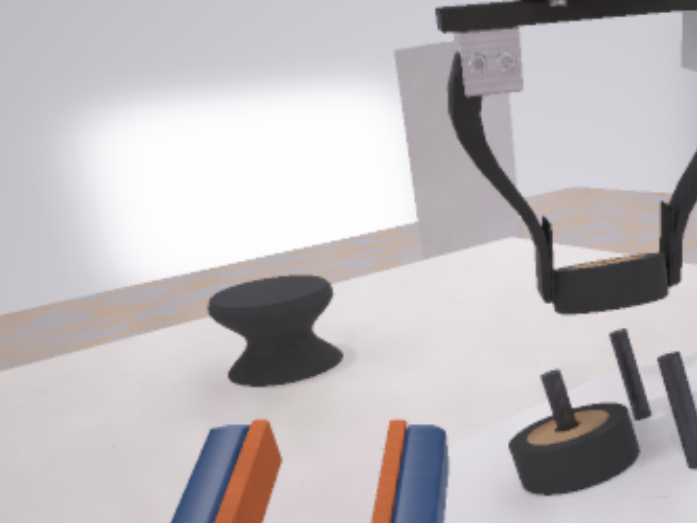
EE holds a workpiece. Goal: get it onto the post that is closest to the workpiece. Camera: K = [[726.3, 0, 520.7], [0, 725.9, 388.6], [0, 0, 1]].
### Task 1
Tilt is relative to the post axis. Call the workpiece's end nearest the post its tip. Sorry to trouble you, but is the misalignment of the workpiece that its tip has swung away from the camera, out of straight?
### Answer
No
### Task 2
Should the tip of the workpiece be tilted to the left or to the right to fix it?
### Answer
The tip should be tilted to the right.
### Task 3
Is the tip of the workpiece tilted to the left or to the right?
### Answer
The tip is tilted to the left.
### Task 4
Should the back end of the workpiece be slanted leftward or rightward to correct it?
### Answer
It should be slanted leftward.
